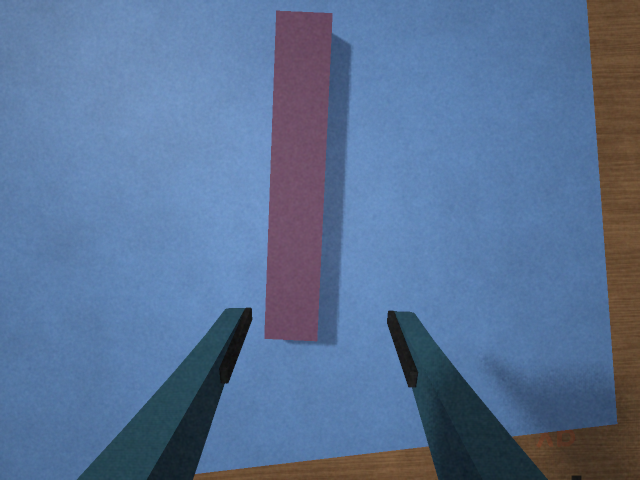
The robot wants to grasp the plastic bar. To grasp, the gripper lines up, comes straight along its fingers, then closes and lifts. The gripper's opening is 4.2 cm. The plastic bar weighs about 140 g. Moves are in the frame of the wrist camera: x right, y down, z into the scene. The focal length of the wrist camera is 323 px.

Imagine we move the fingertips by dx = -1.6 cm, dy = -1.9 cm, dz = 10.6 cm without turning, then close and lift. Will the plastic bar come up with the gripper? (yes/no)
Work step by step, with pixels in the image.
Open fingertips: (262, 245) and (327, 247)
Their height above the table: 2.7 cm
Way in: clear.
Between the pads: nothing. They close 0.5 cm short of it.
Answer: no

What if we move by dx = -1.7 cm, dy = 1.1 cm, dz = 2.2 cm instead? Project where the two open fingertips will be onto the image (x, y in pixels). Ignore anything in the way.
(220, 329) and (331, 331)

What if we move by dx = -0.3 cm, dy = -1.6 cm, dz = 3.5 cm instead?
(261, 256) and (361, 258)

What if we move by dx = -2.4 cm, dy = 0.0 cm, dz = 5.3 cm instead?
(225, 287) and (314, 289)

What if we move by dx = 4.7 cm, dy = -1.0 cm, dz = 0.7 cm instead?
(396, 278) and (522, 280)
